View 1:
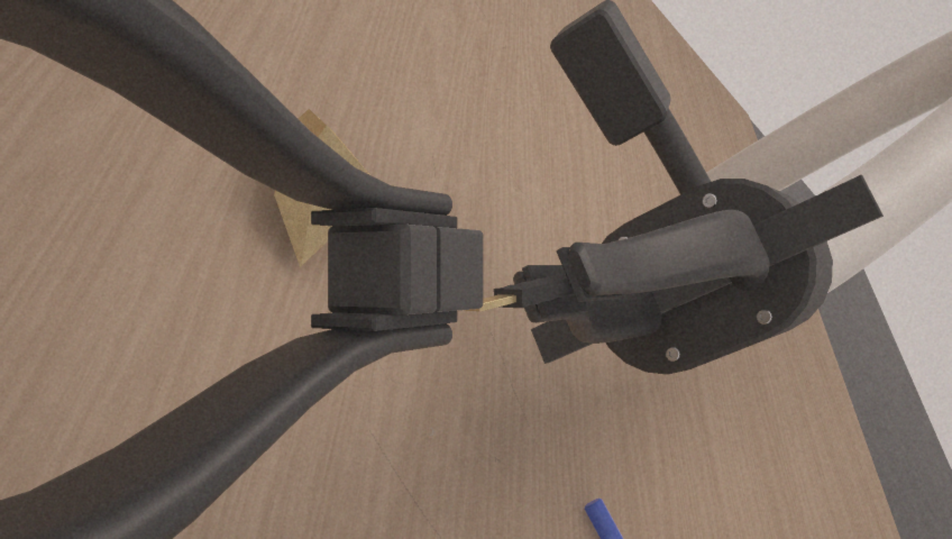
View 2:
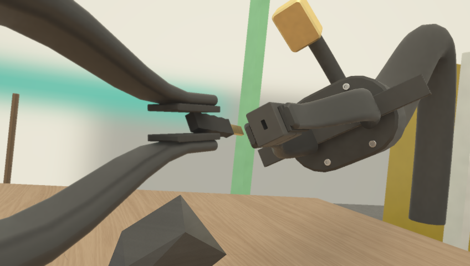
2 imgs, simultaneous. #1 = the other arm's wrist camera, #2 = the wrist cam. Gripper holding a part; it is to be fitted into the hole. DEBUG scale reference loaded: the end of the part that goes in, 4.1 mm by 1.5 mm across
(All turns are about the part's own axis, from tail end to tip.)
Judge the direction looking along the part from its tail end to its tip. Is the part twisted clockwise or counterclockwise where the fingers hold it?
counterclockwise
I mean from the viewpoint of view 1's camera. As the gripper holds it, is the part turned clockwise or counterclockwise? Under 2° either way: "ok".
clockwise
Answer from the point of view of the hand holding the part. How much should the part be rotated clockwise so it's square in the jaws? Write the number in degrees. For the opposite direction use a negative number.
25
